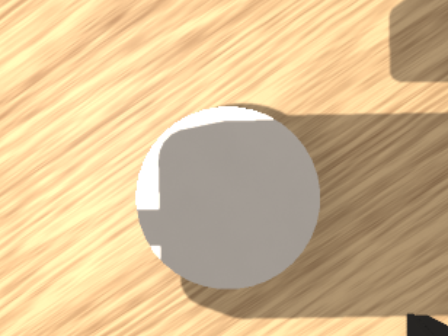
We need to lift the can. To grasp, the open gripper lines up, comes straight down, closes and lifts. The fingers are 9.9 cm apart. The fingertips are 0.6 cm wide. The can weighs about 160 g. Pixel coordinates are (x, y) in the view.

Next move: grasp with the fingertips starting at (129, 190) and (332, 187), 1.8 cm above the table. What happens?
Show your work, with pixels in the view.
Way in: clear.
The fingers overlap it by 1.7 cm from their tips.
Width at the pads: 8.4 cm
Once gripped, the pads press on it head-on.
Weight: about 160 g
Center of mass: (228, 194), 0.3 cm horizontally from the middle of where it's gripped
The pads can hold that.
Answer: It's held firmly, and lifts cleanly.
